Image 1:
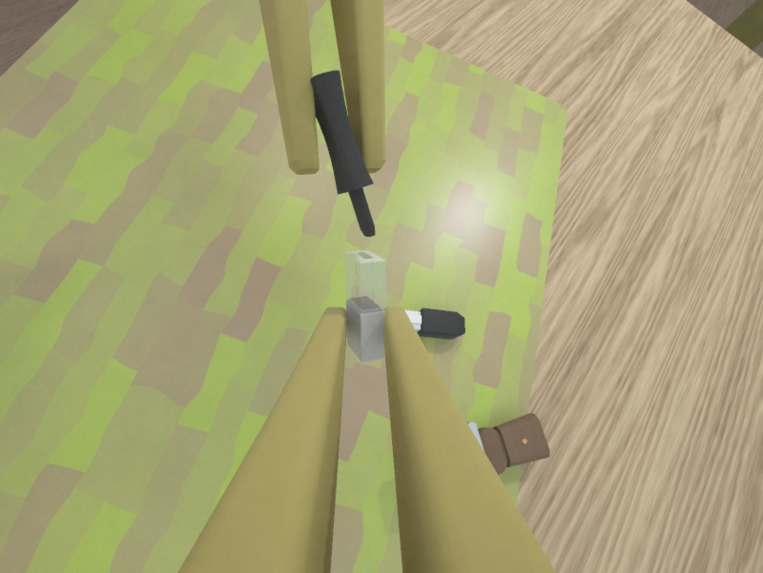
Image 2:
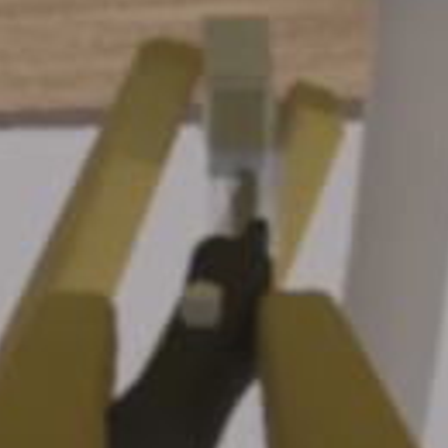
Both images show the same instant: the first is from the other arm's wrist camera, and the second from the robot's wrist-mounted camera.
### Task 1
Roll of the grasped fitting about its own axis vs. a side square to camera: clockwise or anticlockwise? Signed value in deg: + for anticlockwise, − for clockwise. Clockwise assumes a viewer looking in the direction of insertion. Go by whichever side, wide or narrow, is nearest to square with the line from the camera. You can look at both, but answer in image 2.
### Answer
+21
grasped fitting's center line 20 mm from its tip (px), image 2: (208, 356)
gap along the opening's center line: 5.2 mm
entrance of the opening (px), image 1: (364, 255)
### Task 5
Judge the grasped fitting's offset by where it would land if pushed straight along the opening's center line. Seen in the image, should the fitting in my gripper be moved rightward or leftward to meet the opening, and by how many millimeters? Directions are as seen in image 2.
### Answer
Leftward, 1.3 mm
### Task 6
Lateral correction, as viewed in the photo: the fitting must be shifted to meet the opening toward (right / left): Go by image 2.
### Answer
Left
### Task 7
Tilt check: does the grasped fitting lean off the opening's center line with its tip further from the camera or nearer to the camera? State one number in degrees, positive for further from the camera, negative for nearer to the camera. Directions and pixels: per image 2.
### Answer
+10
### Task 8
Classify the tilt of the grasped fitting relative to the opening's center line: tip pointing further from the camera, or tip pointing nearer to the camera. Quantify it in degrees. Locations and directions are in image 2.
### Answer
10 deg further
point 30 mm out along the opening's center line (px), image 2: (259, 427)
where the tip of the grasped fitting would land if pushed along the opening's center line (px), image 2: (258, 211)
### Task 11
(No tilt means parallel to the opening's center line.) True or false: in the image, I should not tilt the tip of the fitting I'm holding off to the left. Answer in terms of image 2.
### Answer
False
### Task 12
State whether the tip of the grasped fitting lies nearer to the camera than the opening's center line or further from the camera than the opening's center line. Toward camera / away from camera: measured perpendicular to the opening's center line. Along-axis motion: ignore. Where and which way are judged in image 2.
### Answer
further
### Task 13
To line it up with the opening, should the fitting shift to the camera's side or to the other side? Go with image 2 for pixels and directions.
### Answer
the camera's side
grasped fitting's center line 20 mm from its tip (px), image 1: (345, 158)
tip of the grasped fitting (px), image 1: (369, 235)
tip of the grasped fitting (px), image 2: (261, 243)
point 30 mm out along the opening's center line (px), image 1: (362, 133)
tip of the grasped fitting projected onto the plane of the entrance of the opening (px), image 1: (369, 255)
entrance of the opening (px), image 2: (243, 206)
